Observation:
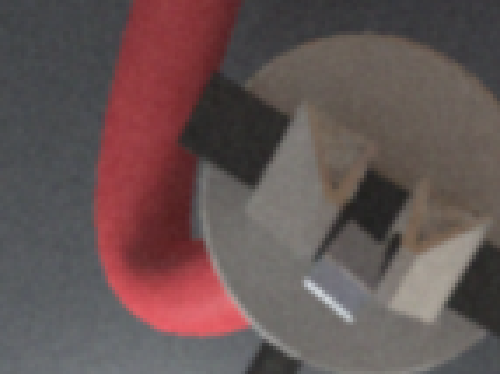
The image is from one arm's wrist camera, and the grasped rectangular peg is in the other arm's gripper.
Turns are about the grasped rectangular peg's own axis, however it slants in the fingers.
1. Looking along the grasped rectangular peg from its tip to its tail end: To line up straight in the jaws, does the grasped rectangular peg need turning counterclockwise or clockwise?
counterclockwise
